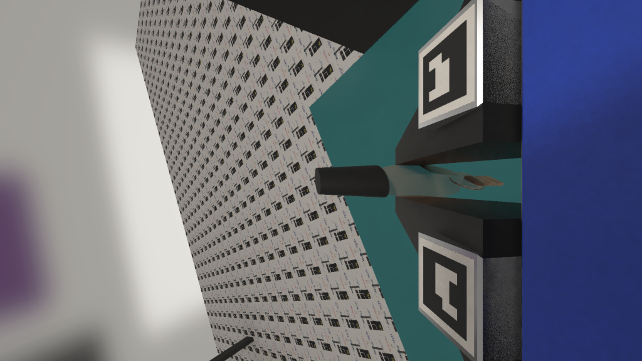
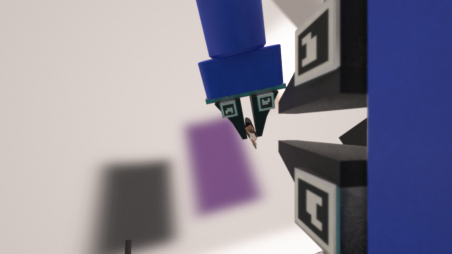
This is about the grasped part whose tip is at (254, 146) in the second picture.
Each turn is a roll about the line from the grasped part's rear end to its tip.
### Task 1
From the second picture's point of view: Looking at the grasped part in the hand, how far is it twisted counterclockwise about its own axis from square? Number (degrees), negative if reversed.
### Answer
21
